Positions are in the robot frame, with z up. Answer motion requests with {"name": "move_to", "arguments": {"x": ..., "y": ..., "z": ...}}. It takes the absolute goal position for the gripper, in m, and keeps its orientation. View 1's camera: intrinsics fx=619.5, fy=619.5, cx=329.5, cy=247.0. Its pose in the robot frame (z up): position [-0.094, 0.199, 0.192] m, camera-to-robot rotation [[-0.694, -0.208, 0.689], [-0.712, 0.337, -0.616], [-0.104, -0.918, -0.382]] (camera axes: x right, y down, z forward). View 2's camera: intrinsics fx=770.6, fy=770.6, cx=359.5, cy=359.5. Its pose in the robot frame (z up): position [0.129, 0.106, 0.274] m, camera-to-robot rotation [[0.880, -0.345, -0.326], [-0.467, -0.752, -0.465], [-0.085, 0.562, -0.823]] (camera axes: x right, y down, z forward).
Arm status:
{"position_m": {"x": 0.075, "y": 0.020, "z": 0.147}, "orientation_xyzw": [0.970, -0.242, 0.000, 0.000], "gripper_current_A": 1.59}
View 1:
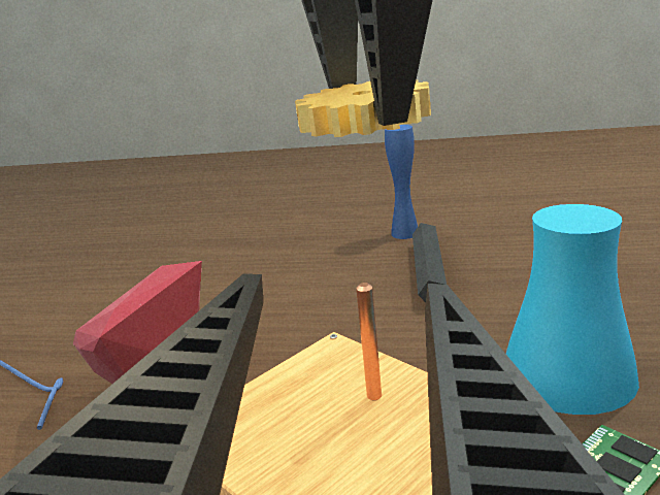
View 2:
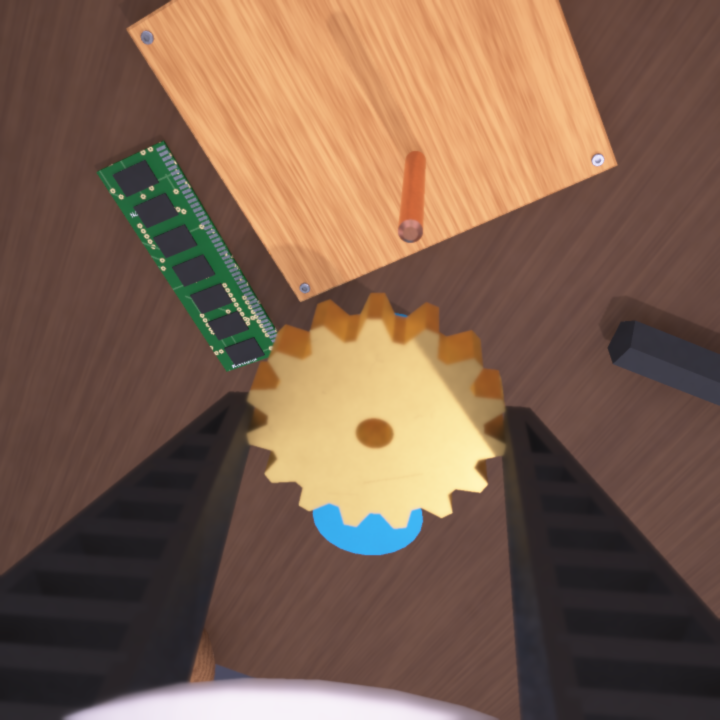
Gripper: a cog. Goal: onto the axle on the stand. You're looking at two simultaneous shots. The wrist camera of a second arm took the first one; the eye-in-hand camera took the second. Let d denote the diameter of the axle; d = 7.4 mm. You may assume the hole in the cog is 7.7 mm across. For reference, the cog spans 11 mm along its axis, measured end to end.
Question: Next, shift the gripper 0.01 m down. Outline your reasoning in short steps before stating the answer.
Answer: Now at {"x": 0.075, "y": 0.020, "z": 0.147}
Move by {"x": 0.000, "y": 0.000, "z": -0.010}
x: 0.075 + 0.000 = 0.075
y: 0.020 + 0.000 = 0.020
z: 0.147 - 0.010 = 0.137
Answer: {"name": "move_to", "arguments": {"x": 0.075, "y": 0.020, "z": 0.137}}
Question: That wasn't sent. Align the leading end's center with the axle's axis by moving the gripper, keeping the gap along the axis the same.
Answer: {"name": "move_to", "arguments": {"x": 0.081, "y": 0.022, "z": 0.147}}
